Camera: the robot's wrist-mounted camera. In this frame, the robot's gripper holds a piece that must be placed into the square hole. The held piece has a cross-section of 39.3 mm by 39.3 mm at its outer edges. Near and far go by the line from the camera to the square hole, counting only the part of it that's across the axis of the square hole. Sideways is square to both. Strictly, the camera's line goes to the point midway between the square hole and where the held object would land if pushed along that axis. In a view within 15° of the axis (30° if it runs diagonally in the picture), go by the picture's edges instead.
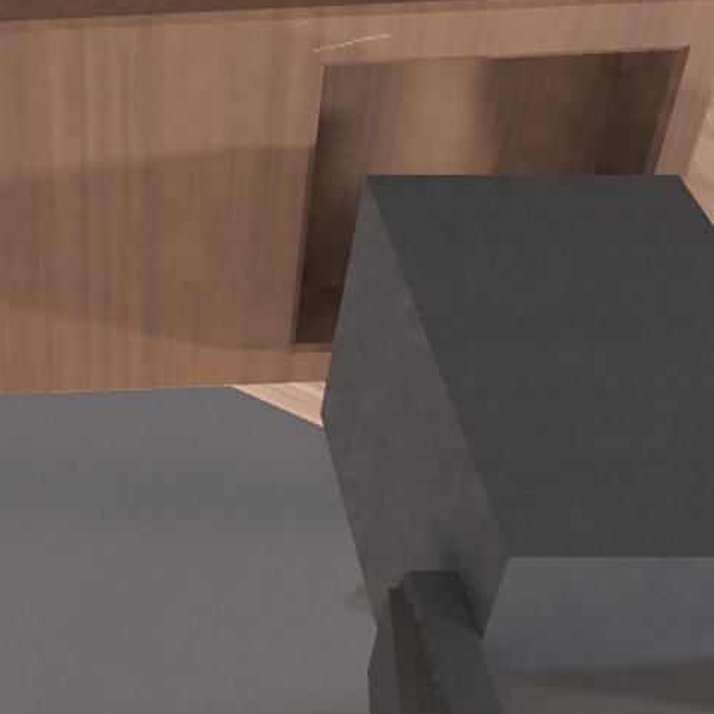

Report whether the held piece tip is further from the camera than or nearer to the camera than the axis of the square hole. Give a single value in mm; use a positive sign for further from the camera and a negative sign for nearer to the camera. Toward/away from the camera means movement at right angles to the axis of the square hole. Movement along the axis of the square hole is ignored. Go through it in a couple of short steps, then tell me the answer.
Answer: Tip at (487, 302), square hole at (473, 212)
Gap along the axis ≈ 11.0 mm
Pushed straight in, it lands at (467, 256)
Its miss has a component of 37.7 px further from the camera
Scale that way ≈ 5.76 px/mm
Offset = 37.7 / 5.76 = 6.5 mm
=> 6.5
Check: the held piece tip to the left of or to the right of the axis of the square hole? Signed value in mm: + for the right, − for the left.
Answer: -3.1
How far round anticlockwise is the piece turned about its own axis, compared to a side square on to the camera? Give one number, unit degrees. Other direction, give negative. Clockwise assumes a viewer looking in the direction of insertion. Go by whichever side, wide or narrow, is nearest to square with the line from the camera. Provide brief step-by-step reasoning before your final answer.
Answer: Across its tip, its midline runs from (341, 302) to (633, 302)
Square to the camera, that would run from (349, 360) to (634, 240)
So it's rolled about 30° clockwise
=> -30
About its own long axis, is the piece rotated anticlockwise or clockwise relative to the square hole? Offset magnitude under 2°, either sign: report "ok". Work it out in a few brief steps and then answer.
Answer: Across its tip, its midline runs from (341, 302) to (633, 302)
Matched to the square hole, that would run from (340, 308) to (635, 296)
So it's rolled about 3° clockwise
=> clockwise
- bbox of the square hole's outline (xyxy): [295, 53, 680, 348]
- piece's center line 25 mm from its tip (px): (540, 422)
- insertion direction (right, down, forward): [0.00, -0.65, 0.76]
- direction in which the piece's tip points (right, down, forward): [0.00, -0.65, 0.76]
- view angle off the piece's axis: 40°
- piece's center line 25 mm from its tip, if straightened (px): (540, 422)
